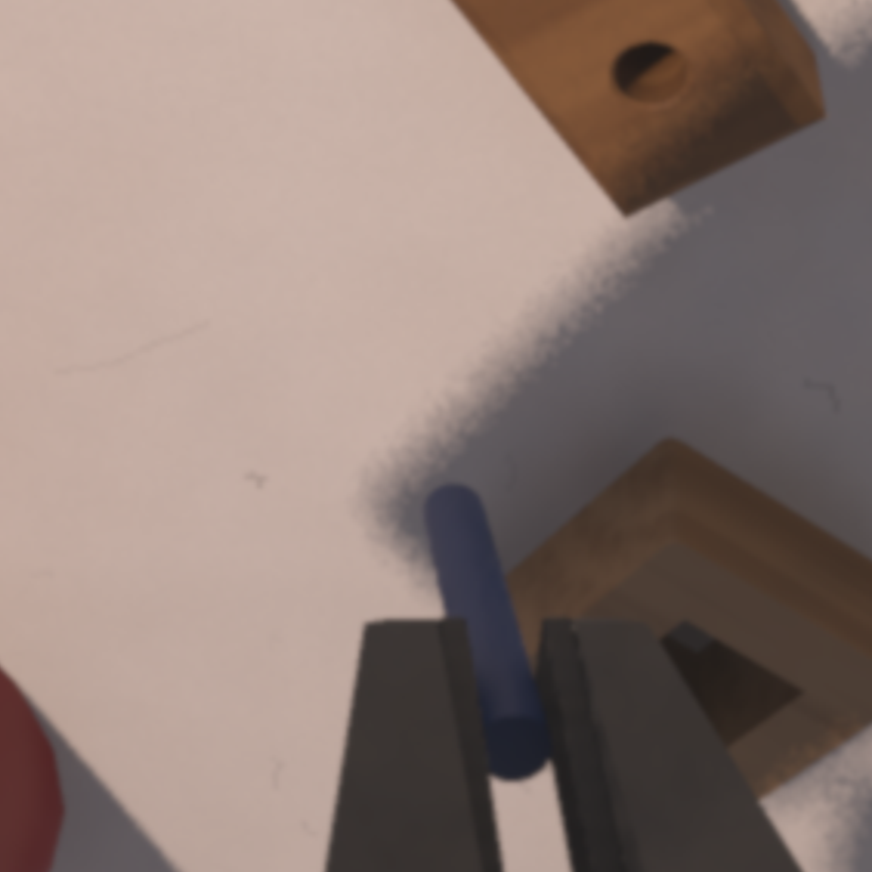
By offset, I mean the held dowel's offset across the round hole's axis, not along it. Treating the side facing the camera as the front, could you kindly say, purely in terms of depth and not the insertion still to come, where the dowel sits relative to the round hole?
Behind it
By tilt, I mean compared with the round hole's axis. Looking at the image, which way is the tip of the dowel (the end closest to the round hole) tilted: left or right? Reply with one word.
left
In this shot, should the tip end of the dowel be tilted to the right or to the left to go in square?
It should be tilted to the right.
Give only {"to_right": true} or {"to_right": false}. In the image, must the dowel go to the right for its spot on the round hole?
{"to_right": true}
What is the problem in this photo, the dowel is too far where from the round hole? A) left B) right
A
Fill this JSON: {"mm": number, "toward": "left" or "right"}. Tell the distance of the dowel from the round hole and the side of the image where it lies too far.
{"mm": 13.8, "toward": "left"}
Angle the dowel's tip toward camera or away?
toward
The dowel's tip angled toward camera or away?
away
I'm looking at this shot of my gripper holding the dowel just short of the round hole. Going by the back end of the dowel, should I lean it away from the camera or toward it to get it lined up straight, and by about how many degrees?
Away from the camera, 17°
